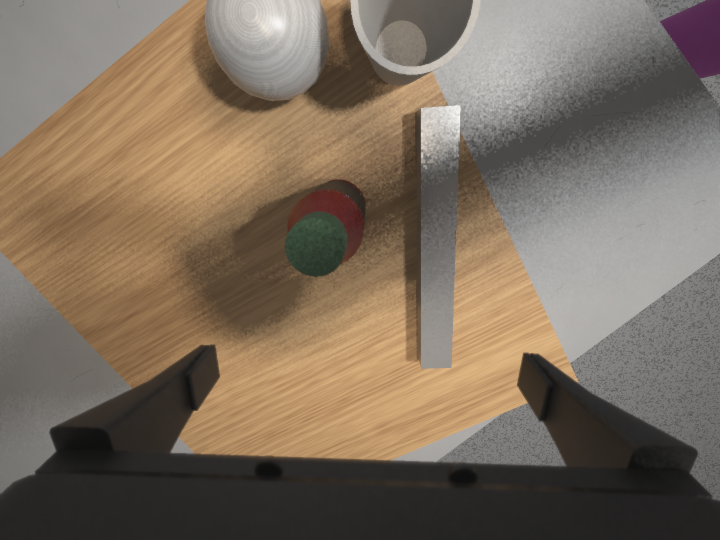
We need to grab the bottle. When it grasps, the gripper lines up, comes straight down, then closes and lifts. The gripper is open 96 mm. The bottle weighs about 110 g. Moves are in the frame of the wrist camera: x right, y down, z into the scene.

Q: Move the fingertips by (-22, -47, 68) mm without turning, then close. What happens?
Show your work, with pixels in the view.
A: Open fingertips: (230, 236) and (414, 239)
Their height above the table: 106 mm
Way in: clear.
The fingers overlap it by 20 mm from their tips.
Width at the pads: 27 mm
Once gripped, the pads press on it head-on.
Weight: about 110 g
Center of mass: (331, 219), 0 mm horizontally from the middle of where it's gripped
The pads can hold that.
Answer: It's held firmly, and lifts cleanly.

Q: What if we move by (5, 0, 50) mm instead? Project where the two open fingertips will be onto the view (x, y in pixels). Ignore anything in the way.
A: (272, 332) and (478, 337)

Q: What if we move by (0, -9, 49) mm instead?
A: (262, 312) and (469, 317)
